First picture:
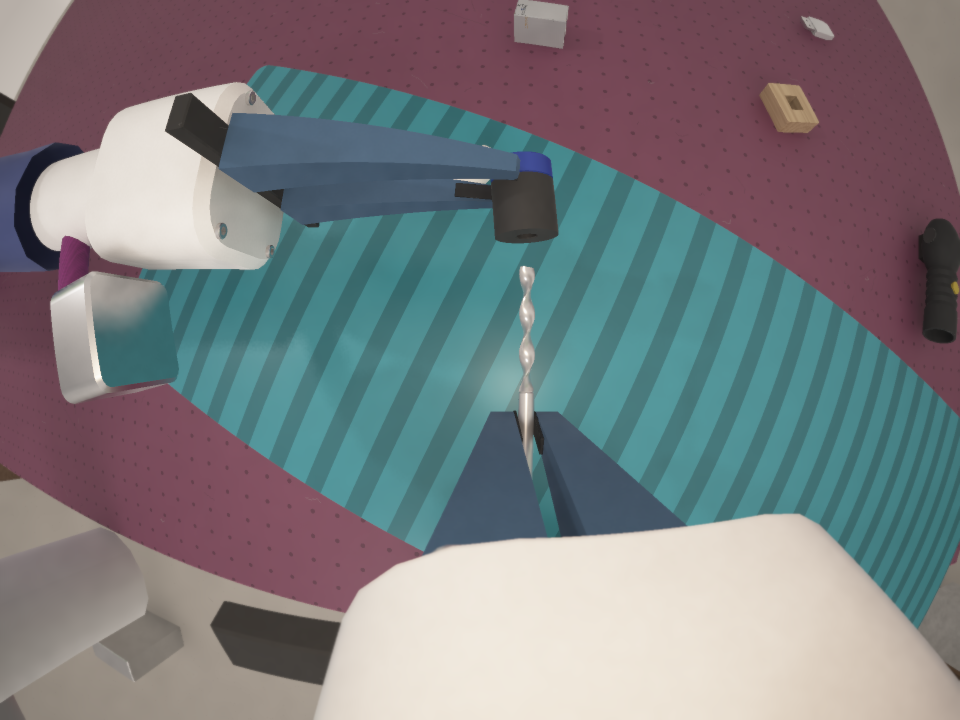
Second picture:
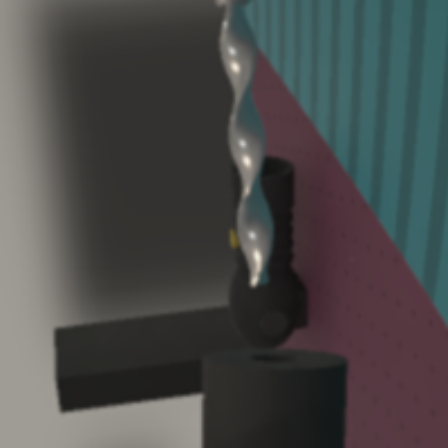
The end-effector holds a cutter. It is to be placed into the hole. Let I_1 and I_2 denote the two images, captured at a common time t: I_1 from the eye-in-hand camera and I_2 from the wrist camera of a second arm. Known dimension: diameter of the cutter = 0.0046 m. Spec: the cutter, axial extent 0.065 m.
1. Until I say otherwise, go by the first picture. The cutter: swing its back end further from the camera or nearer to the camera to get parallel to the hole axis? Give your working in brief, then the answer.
If it were straight, the cutter would be seen about 81° from end-on
It's seen about 75° from end-on
Its back end leans 81 - 75 = 6° nearer to the camera, so its leading end points further from the camera
Answer: Further

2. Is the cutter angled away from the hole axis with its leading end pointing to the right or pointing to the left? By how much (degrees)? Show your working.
Leading end at (527, 267)
50 mm back along its center line: (525, 441)
If it were straight, that would be at (537, 437)
The difference has a component of 11.4 px to the left
At about 3.44 px/mm, that's 11.4 / 3.44 = 3.3 mm
Its back end leans asin(3.3 / 50) = 4° that way, so its leading end points to the right
Answer: 4° right

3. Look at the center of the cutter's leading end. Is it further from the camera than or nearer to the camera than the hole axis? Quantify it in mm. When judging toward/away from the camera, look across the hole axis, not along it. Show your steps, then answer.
The first picture: leading end at (527, 267), hole at (526, 236)
The second picture: leading end at (259, 282), hole at (275, 357)
Let g be the gap along the axis, d the offset away from the first picture's camera, and s the offset to the right in the first picture
s ≈ -0.6 mm
In the first picture it looks 9.2 mm out along the axis: 0.97 g + 0.22 d = 9.2
In the second picture it looks -2.2 mm across the axis (right is positive): 0.96 d - 0.27 s = -2.2
Solving: g = 10.0 mm, d = -2.5 mm
Answer: 2.5 mm nearer
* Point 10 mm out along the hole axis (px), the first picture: (529, 269)
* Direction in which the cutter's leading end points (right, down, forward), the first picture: [0.02, -1.00, 0.04]
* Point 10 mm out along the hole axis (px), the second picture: (276, 281)
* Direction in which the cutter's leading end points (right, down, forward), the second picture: [0.10, 0.97, 0.22]
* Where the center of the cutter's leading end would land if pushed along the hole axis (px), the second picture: (258, 358)
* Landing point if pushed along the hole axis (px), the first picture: (524, 234)
